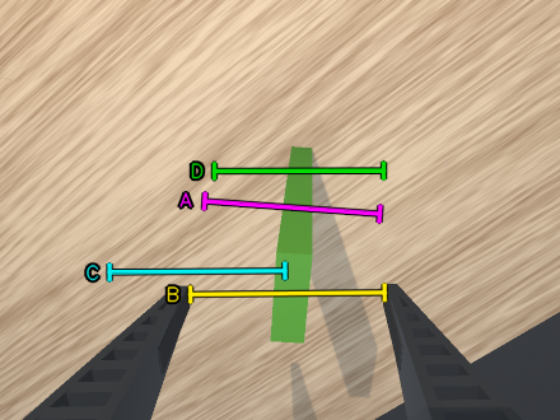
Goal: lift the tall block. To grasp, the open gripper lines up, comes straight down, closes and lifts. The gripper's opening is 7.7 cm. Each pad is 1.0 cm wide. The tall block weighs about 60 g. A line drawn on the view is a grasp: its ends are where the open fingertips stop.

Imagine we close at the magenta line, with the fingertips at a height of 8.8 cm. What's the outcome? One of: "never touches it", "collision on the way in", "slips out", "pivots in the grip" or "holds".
holds
